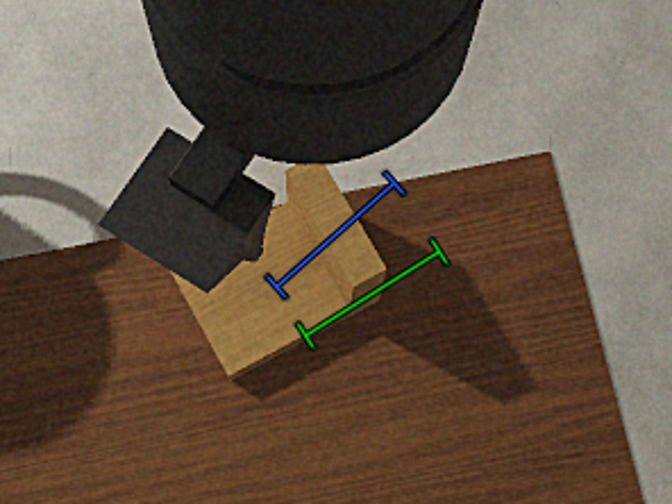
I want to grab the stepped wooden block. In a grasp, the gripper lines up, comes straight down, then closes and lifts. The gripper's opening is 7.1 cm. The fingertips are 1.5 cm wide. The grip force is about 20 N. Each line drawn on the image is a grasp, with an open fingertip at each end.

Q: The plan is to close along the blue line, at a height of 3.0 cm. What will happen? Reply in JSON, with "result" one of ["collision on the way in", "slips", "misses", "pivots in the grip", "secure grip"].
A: {"result": "secure grip"}
